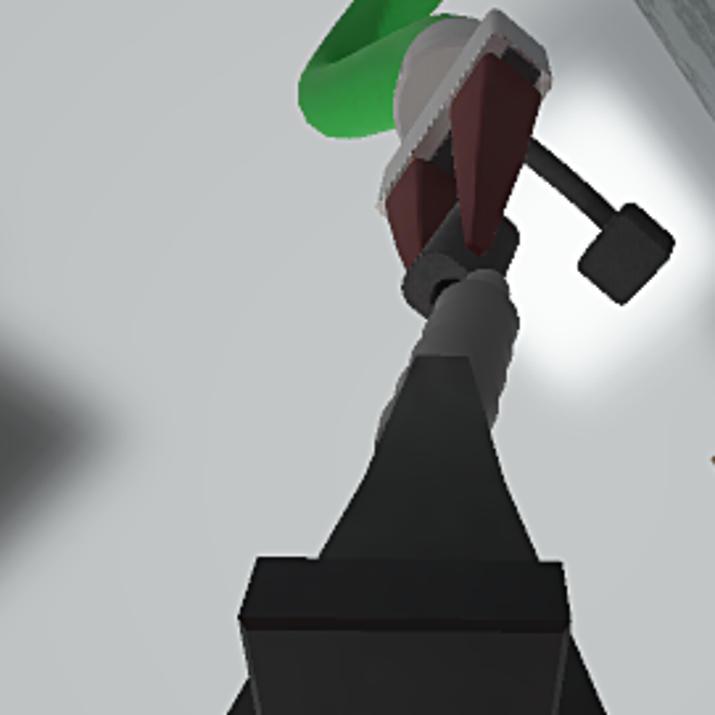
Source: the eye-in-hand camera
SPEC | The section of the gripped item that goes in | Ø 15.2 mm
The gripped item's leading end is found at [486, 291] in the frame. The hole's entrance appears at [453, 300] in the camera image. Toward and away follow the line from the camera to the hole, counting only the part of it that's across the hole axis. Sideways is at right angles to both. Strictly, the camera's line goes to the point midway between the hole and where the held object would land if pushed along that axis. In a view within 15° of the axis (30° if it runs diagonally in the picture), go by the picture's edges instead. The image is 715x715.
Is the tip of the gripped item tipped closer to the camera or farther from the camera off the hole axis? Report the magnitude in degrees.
0.3° closer

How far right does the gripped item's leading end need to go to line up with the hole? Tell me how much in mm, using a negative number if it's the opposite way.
-8

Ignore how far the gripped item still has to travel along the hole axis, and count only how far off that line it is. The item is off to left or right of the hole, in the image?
Right

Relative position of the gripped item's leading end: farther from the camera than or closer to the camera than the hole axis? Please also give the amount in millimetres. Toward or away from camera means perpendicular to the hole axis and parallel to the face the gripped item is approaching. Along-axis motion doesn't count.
13 mm closer

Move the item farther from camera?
Yes
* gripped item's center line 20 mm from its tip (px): [476, 319]
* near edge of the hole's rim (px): [462, 280]
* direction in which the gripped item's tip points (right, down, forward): [0.13, -0.58, 0.81]
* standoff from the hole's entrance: 11 mm
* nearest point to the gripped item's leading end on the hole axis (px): [445, 314]
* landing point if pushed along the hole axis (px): [493, 278]
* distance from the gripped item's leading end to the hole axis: 16 mm
